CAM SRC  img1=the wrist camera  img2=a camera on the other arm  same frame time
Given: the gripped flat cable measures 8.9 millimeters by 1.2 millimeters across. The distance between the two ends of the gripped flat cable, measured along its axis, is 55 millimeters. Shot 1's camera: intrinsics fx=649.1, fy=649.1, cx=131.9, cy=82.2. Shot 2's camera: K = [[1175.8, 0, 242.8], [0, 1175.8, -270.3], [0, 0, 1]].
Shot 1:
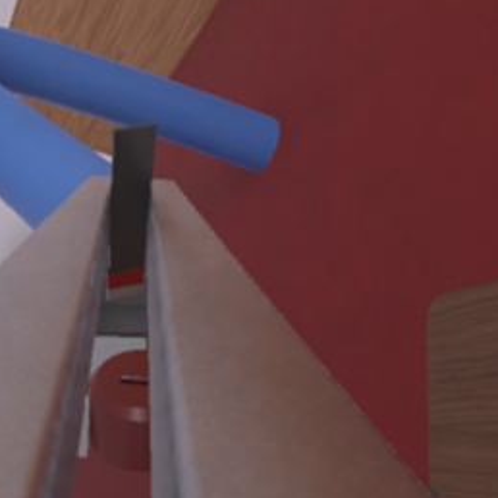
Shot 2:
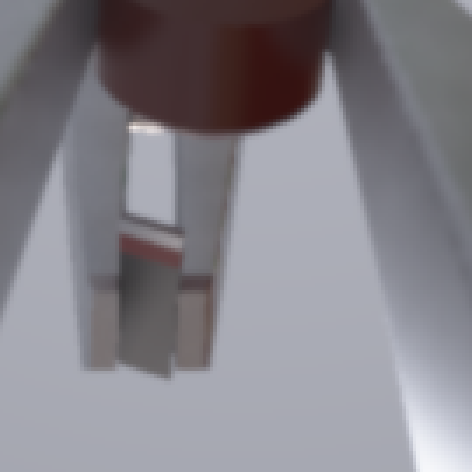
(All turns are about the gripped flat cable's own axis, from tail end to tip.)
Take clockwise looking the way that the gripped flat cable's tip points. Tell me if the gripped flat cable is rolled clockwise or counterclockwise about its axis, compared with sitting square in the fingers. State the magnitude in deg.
16.6 deg counterclockwise

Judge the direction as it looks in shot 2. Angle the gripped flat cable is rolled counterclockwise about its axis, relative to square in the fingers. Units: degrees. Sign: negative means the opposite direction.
-16.6

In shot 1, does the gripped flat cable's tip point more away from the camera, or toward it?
Away

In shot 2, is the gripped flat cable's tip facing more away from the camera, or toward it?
Toward
